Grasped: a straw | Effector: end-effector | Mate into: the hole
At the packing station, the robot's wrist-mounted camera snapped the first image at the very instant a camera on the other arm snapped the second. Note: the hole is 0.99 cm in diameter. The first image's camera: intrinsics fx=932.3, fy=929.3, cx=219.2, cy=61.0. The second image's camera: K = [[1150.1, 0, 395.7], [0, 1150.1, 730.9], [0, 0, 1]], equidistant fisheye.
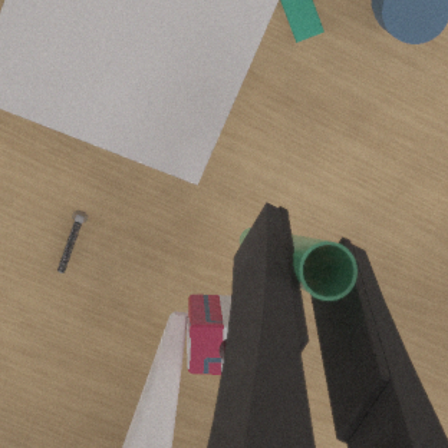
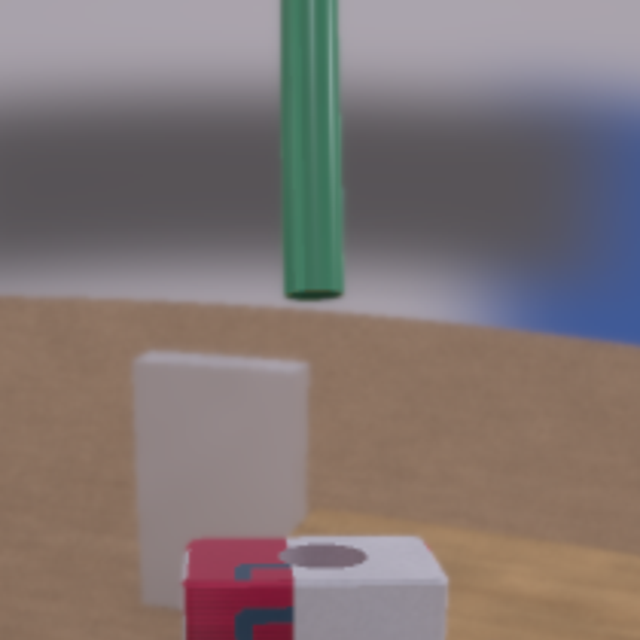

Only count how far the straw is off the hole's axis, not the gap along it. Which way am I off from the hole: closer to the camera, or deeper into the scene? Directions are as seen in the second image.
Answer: Deeper into the scene.
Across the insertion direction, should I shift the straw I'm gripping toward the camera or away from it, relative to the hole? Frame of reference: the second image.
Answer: I should shift it toward the camera.
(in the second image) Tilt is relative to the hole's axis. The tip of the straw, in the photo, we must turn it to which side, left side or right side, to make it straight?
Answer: left
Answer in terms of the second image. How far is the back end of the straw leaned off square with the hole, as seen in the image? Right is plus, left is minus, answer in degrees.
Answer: -3°
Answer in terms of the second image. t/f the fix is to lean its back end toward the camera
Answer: true
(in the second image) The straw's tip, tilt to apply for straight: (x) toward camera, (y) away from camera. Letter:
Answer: y
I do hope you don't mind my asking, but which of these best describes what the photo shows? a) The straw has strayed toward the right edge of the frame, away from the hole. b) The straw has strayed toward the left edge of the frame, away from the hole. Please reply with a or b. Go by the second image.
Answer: b
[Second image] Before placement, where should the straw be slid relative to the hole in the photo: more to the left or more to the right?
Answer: It should be slid more to the right.
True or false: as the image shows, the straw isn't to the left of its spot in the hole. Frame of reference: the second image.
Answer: False
